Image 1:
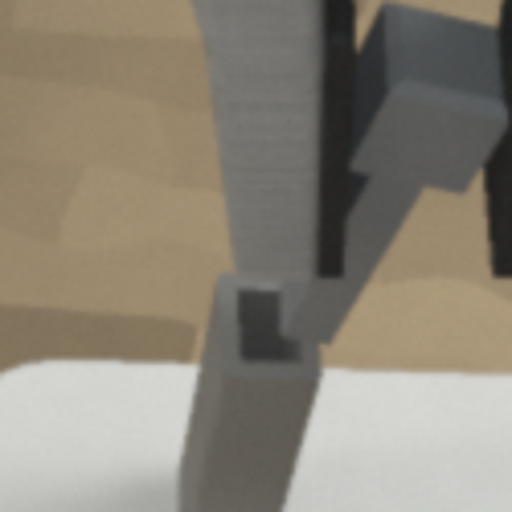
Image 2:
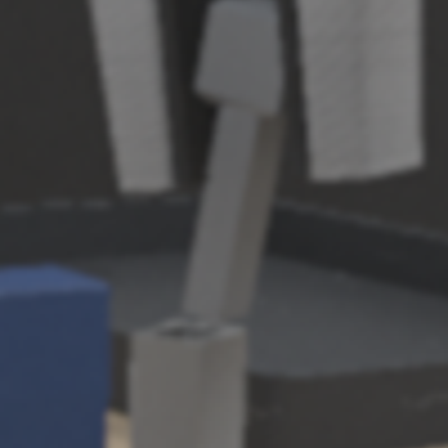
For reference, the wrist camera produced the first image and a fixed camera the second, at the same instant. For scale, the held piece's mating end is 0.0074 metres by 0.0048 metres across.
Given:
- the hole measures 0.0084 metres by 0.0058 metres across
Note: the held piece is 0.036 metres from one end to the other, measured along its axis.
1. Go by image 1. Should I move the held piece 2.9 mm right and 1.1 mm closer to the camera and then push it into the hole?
Not yet. That move goes the wrong way. Swing the held piece's rear end 10° left and 2° closer to the camera, pivoting on its leading end. Roll it 3° counterclockwise, as seen from its rear end. Move the held piece 2.9 mm left and 1.1 mm closer to the camera. Then guide it straight in.
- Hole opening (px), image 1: (269, 325)
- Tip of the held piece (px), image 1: (305, 309)
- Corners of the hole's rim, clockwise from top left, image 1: (236, 288), (296, 291), (302, 363), (240, 361)
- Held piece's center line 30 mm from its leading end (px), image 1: (424, 99)
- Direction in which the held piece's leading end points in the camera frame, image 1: [-0.31, 0.55, 0.78]
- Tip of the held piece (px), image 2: (215, 313)
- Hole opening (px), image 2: (189, 331)
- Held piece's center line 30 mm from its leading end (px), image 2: (265, 56)
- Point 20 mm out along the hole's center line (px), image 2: (194, 158)
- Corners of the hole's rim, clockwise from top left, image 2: (151, 334), (183, 323), (227, 329), (196, 339)
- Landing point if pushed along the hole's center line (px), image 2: (214, 334)
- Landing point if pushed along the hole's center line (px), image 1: (301, 324)
